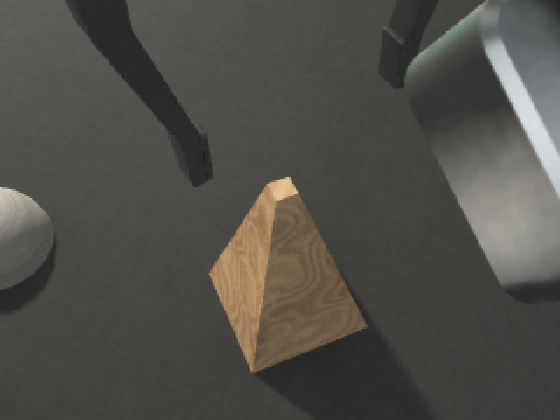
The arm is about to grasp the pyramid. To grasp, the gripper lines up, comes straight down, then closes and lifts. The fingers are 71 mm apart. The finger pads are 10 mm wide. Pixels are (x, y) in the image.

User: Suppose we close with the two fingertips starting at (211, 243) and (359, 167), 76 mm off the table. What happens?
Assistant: It's held firmly, and lifts cleanly.
